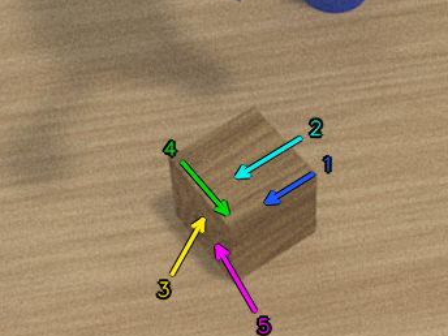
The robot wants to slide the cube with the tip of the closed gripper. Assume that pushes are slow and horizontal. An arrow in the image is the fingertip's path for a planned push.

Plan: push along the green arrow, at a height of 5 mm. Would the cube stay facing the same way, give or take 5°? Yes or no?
No
